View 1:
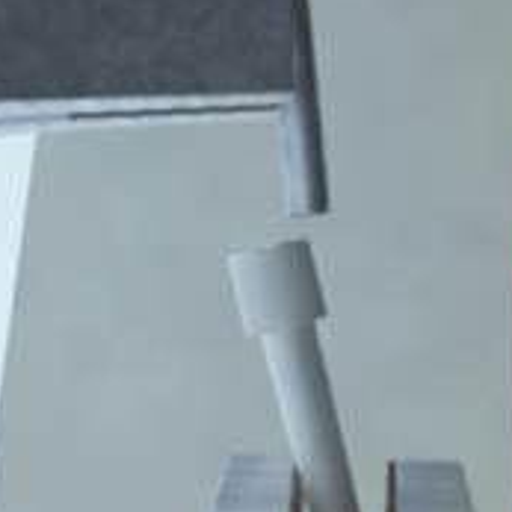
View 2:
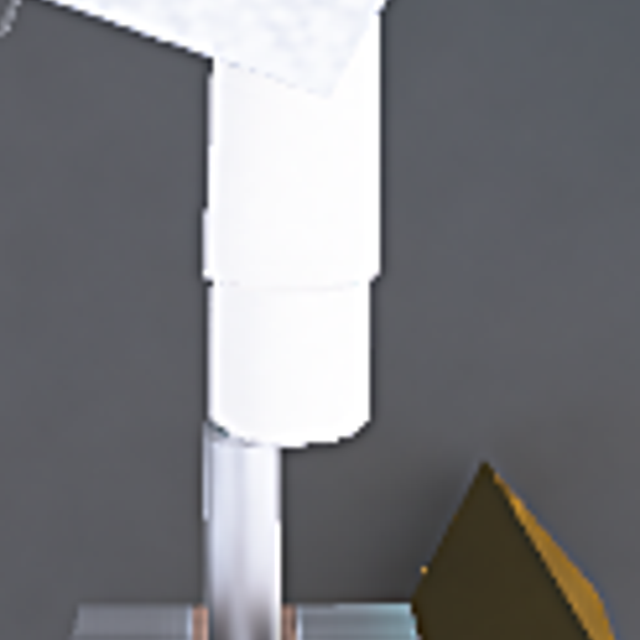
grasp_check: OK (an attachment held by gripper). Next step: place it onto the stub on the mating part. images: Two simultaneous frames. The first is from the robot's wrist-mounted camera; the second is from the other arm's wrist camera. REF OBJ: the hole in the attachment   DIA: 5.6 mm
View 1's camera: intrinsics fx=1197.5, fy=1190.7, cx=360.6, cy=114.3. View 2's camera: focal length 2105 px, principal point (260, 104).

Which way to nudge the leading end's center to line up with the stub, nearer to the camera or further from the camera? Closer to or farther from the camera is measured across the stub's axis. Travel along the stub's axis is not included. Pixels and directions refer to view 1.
nearer

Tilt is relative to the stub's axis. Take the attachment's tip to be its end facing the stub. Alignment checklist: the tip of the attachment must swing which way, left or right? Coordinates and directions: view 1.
right

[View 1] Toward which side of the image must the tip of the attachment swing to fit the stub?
Right

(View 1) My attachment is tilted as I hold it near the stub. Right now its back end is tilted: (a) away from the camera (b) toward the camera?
a

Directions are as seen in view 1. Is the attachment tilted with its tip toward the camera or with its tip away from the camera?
It's tilted 2° with its tip toward the camera.

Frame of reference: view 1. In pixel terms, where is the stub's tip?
(309, 216)

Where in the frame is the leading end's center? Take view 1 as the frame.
(267, 246)

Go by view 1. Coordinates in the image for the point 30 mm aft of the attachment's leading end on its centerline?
(328, 488)

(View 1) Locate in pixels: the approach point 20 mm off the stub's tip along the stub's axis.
(326, 384)

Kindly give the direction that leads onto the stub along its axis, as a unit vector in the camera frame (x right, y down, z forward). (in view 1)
[-0.10, -0.99, 0.11]

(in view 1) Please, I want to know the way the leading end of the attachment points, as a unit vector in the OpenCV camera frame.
[-0.25, -0.97, 0.07]

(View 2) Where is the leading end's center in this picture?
(288, 418)

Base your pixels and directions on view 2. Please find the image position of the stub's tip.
(240, 422)

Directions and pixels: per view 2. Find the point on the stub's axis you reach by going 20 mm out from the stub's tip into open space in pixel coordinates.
(238, 146)

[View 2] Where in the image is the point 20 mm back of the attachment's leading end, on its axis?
(293, 116)

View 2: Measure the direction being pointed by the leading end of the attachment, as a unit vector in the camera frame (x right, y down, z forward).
[-0.01, 0.98, 0.19]

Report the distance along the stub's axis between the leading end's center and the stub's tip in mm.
3.1 mm

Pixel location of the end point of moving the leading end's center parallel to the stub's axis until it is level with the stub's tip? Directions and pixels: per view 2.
(288, 459)

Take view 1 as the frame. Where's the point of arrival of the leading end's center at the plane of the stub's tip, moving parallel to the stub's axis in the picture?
(265, 221)

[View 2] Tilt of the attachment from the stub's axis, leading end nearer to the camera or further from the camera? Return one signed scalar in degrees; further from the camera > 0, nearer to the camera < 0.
-9

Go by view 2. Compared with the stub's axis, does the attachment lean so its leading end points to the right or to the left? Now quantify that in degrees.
left, 1°

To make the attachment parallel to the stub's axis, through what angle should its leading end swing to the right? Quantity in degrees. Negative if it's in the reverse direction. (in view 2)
1
